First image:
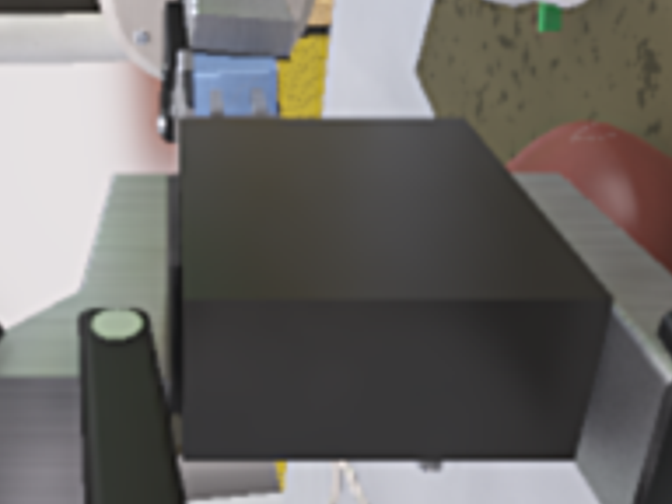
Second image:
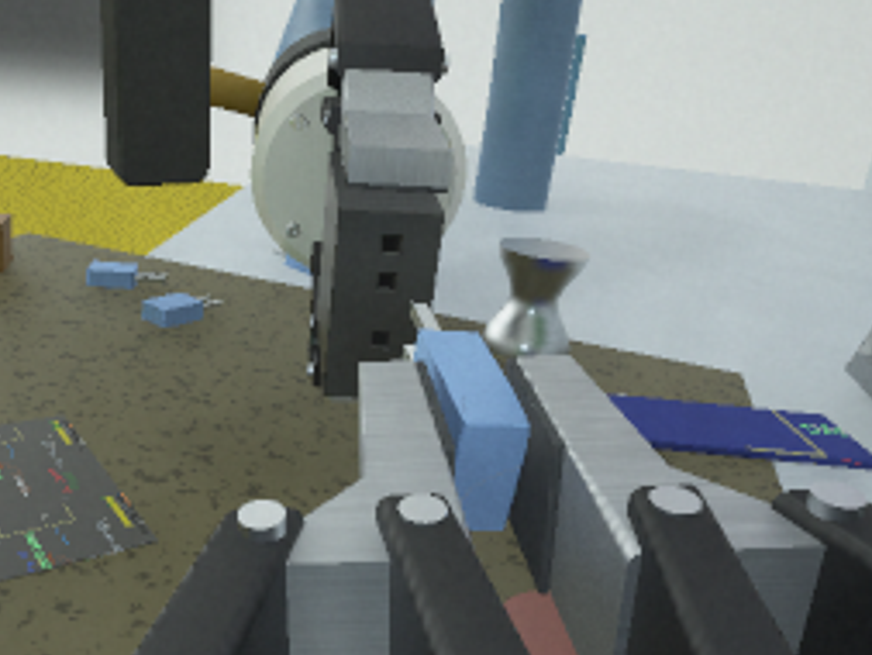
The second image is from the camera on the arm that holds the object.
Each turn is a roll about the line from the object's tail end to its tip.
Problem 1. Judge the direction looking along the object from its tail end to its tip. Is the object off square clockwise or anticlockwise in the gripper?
clockwise

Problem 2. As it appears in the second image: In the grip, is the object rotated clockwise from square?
yes
